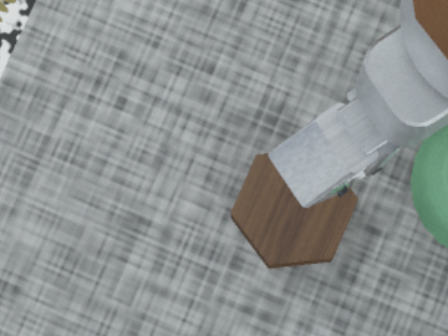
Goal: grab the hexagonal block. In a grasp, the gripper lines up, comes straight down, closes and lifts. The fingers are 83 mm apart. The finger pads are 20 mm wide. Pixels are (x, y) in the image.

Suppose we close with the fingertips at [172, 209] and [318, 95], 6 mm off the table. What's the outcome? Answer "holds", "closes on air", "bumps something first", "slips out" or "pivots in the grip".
slips out
